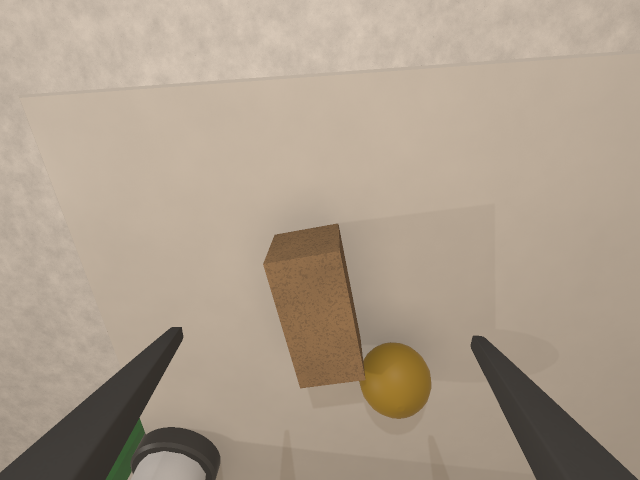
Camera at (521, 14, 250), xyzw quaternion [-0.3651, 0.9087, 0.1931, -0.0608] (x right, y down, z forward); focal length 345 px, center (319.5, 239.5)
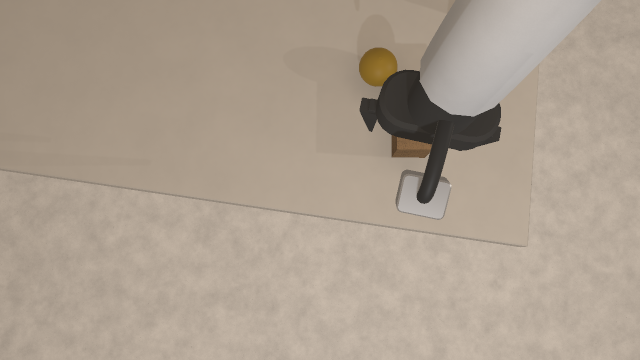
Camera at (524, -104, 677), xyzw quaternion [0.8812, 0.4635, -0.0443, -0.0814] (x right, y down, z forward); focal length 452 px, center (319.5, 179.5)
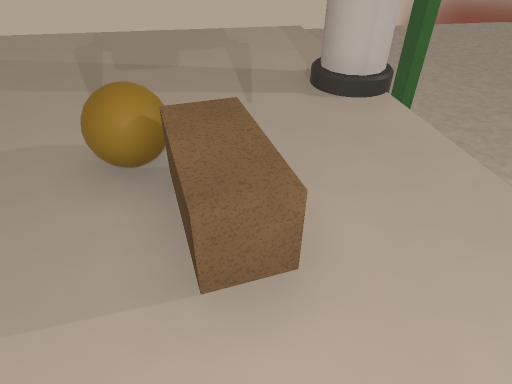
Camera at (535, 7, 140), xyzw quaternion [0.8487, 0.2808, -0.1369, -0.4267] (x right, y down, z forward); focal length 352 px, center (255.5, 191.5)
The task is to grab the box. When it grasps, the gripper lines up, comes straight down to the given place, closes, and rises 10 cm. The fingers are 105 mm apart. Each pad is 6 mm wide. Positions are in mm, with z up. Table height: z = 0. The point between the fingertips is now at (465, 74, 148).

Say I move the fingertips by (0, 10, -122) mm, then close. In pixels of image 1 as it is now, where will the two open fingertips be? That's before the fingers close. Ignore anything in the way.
(243, 228) and (393, 232)

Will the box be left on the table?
Yes

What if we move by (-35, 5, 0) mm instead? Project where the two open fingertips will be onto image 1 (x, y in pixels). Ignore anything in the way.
(247, 389) and (515, 399)

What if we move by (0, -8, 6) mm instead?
(189, 329) and (496, 338)

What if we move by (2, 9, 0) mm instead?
(164, 343) and (447, 352)

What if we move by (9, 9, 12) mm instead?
(131, 353) and (445, 363)
